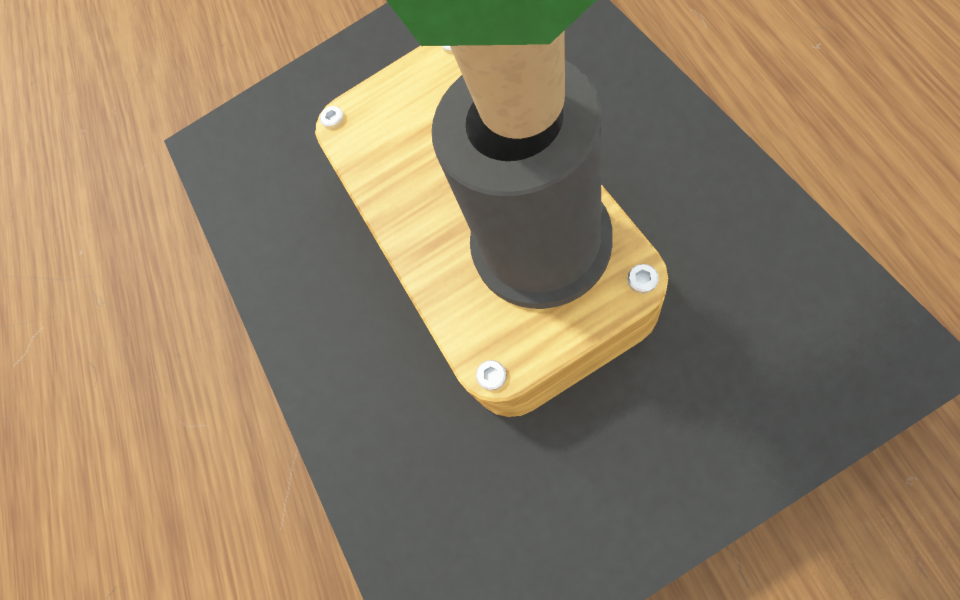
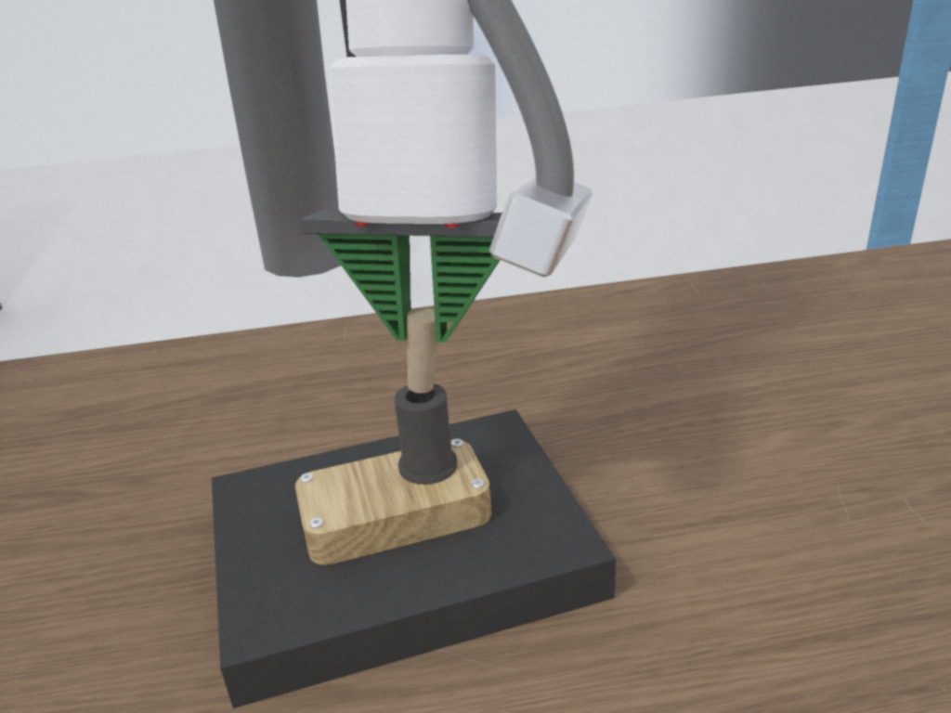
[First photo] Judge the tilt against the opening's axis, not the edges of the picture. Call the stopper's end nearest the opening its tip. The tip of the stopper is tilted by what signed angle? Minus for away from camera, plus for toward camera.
-7°

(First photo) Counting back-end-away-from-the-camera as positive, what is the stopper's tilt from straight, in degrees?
-7 degrees

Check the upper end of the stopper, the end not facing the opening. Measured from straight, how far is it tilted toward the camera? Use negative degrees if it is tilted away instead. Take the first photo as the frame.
7°

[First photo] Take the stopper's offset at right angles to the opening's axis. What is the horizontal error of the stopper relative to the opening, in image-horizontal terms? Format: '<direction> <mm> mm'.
right 1.3 mm

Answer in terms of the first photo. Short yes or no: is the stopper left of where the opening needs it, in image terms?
No

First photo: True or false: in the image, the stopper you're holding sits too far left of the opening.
False
